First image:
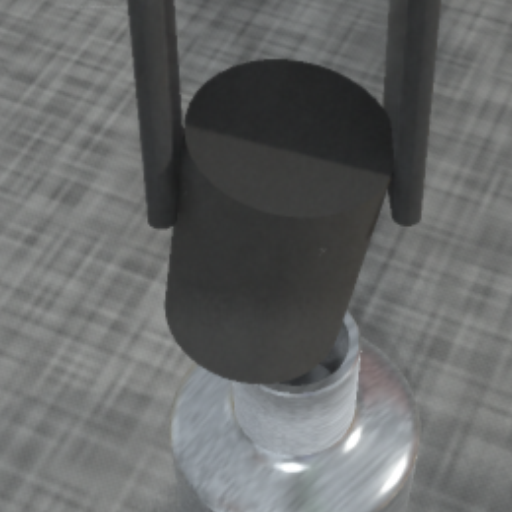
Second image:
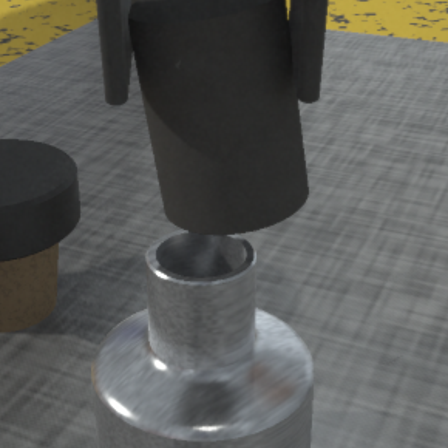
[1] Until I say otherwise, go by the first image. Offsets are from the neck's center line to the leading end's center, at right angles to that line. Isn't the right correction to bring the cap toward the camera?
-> No

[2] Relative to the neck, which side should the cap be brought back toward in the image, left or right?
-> Right

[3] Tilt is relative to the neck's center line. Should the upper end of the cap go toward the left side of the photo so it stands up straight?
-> Yes
